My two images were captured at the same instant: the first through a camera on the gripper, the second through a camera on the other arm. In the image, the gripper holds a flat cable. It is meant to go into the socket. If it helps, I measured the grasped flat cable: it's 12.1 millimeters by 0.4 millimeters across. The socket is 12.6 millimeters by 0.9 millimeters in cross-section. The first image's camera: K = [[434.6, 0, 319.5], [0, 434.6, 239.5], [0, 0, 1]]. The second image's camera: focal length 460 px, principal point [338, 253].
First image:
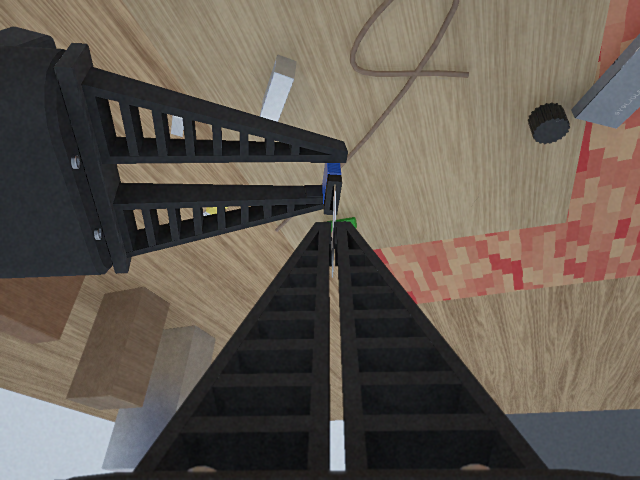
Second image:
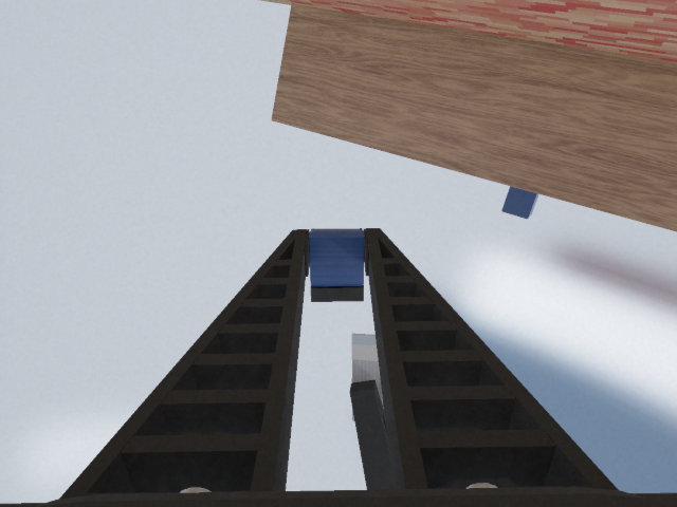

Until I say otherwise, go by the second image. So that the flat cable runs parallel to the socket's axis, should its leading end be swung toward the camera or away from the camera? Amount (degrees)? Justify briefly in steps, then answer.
Leading end at [369, 334]
10 mm back along its center line: [369, 360]
If it were straight, that would be at [369, 359]
The difference has a component of 1.3 px toward the camera
At about 1.63 px/mm, that's 1.3 / 1.63 = 0.8 mm
Its tail end leans asin(0.8 / 10) = 5° that way, so its leading end points away from the camera
Final answer: Toward, 5°

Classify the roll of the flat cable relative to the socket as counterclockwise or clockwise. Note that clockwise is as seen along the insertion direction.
Counterclockwise

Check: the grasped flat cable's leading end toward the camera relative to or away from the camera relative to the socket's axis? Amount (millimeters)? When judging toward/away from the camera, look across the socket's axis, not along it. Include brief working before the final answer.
The second image: leading end at [369, 334], socket at [337, 297]
The first image: leading end at [335, 197], socket at [332, 198]
Let g be the gap along the axis, d the offset away from the second image's camera, and s the offset to the right in the second image
s ≈ 10.9 mm
In the second image it looks 12.9 mm out along the axis: 0.89 g - 0.45 d + 0.02 s = 12.9
In the first image it looks 1.0 mm across the axis (right is positive): 0.99 d + 0.15 s = 1.0
Solving: g = 13.9 mm, d = -0.6 mm
Final answer: Toward, 0.6 mm

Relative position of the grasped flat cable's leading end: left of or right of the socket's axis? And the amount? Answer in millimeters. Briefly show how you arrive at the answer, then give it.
Leading end at [369, 334], socket at [337, 297]
Gap along the axis ≈ 13.8 mm
Pushed straight in, it lands at [369, 298]
Its miss has a component of 32.5 px right
Scale that way ≈ 2.97 px/mm
Offset = 32.5 / 2.97 = 10.9 mm
Final answer: Right, 10.9 mm
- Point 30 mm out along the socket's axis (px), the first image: [336, 248]
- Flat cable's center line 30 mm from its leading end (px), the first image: [332, 252]
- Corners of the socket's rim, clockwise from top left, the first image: [333, 186], [335, 186], [332, 210], [329, 210]
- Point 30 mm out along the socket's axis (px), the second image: [338, 372]
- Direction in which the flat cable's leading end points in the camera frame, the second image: [-0.01, -0.96, -0.29]
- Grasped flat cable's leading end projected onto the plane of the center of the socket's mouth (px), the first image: [333, 176]
